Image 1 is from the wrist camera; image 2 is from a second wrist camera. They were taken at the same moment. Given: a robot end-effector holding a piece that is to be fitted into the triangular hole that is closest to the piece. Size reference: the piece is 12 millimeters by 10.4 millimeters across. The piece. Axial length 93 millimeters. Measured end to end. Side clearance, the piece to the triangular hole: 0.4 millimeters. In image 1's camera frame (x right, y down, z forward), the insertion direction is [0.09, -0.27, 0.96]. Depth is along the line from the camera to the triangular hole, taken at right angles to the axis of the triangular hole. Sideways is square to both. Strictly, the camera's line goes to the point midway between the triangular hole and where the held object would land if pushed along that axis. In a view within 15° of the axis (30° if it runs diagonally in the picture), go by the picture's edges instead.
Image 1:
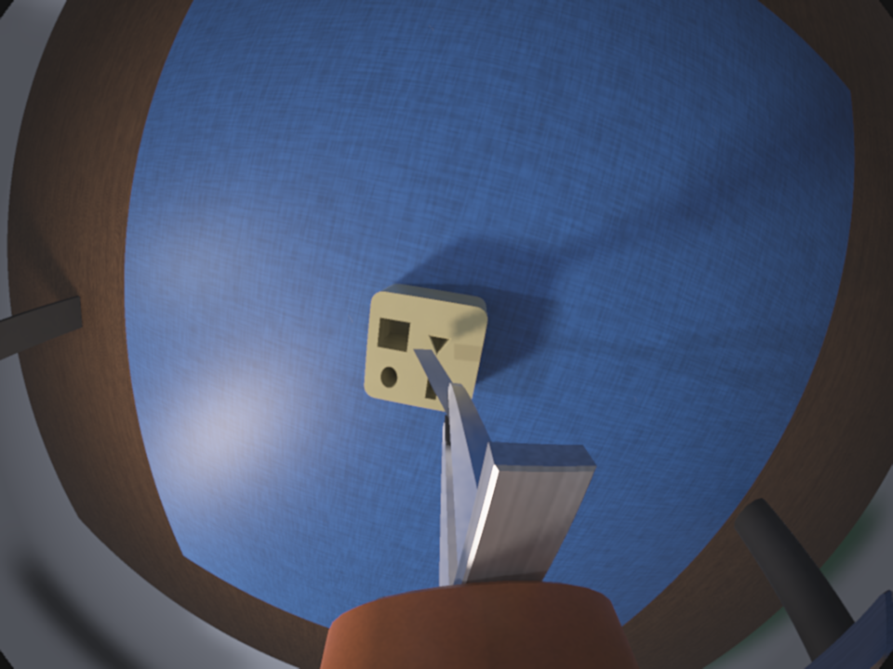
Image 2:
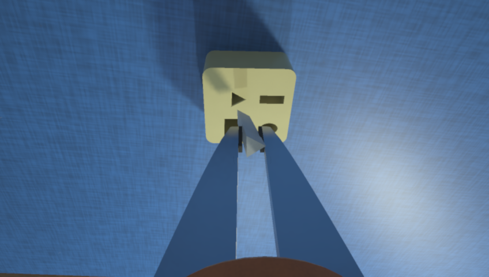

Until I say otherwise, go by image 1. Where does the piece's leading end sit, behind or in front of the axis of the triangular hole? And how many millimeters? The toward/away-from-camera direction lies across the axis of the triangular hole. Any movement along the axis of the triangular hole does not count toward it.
7 mm behind
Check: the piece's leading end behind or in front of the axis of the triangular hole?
behind
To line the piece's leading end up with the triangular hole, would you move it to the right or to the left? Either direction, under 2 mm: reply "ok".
right
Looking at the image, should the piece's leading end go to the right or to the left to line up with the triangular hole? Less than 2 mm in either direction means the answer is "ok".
right
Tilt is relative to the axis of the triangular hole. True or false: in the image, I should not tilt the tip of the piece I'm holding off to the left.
True
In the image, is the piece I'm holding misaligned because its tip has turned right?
No
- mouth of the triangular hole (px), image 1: (438, 343)
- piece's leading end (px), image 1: (421, 354)
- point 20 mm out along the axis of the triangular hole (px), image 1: (435, 352)
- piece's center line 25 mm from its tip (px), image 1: (431, 371)
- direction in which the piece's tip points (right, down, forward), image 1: [-0.28, -0.35, 0.89]
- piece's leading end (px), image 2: (241, 116)
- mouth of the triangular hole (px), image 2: (236, 99)
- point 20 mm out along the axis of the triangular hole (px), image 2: (236, 111)
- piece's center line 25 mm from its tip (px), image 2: (243, 122)
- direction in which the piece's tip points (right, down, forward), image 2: [-0.08, -0.25, 0.96]
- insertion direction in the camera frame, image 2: [-0.04, -0.60, 0.80]
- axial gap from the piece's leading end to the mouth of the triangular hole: 14 mm
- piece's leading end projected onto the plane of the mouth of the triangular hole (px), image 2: (241, 107)
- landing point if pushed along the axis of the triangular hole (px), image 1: (425, 347)
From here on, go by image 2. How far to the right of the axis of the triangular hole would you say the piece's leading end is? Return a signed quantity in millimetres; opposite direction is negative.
4
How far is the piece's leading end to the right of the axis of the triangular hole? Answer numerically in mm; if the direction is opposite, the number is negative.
4
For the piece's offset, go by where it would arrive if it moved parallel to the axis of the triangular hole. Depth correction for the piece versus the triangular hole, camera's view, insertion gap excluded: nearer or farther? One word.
nearer
